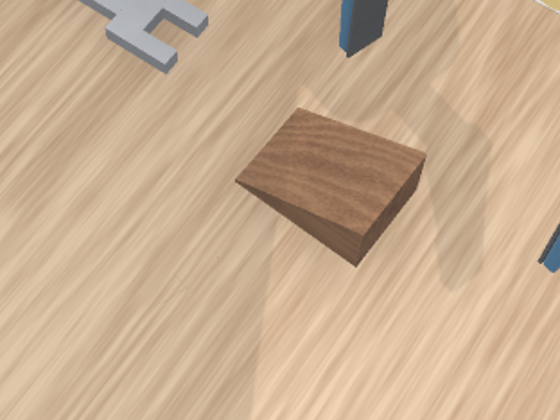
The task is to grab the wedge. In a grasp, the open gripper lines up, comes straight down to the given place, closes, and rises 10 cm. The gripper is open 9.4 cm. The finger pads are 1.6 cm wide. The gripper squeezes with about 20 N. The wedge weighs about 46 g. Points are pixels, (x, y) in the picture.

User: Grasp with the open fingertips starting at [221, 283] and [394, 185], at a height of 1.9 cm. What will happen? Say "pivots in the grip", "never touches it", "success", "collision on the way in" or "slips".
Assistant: collision on the way in
